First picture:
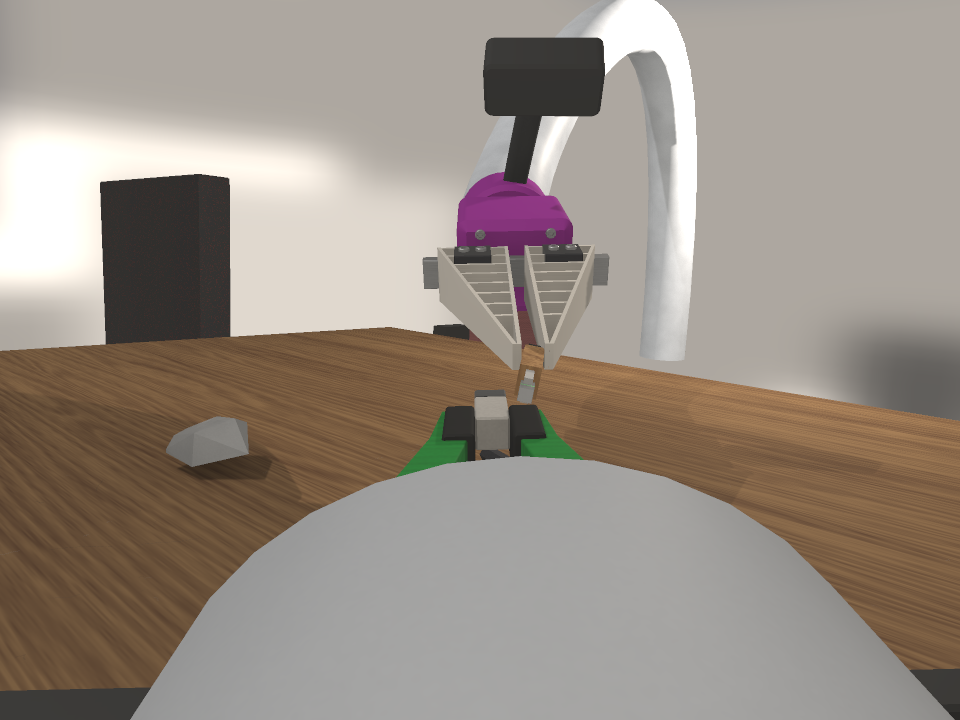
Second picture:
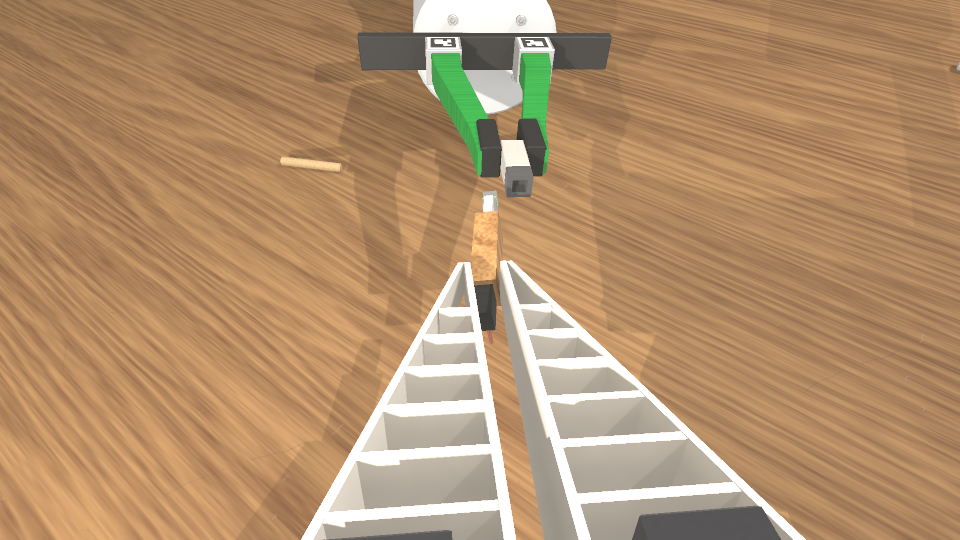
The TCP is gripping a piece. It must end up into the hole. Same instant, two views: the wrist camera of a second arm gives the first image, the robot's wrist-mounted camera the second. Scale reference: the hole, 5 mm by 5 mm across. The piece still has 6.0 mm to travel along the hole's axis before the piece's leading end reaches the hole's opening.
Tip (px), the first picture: x=525, y=395
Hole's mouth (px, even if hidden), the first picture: x=490, y=404
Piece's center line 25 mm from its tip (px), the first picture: x=529, y=373
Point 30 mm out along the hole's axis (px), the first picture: x=487, y=376
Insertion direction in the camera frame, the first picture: [0.01, 0.24, -0.97]
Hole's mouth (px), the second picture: x=519, y=186
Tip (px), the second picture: x=490, y=196
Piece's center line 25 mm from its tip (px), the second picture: x=488, y=246
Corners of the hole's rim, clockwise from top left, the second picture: x=513, y=180, x=527, y=180, x=526, y=192, x=511, y=192
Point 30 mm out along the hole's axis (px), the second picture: x=533, y=244
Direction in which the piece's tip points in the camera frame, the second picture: [0.05, -0.70, 0.71]
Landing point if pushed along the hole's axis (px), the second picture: x=489, y=185
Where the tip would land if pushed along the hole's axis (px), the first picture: x=527, y=401

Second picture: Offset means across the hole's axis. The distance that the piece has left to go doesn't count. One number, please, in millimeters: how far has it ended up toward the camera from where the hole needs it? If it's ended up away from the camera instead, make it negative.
+3 mm

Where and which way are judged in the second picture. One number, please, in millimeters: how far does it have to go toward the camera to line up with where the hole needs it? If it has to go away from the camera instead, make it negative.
-3 mm

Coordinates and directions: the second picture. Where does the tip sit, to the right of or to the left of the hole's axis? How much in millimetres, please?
Left, 10 mm

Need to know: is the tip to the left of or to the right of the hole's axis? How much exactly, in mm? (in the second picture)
Left, 10 mm

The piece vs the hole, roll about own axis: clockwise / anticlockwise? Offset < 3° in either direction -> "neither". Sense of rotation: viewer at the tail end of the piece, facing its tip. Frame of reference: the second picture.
Anticlockwise

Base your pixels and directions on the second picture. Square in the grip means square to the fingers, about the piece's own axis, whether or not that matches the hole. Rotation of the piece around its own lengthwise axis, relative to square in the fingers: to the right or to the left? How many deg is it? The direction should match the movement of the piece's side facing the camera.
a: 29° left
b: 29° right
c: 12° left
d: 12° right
c

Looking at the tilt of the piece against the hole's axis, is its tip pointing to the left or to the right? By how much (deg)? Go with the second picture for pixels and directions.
Right, 8°

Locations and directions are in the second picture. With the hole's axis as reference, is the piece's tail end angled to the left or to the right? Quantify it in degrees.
Left, 8°
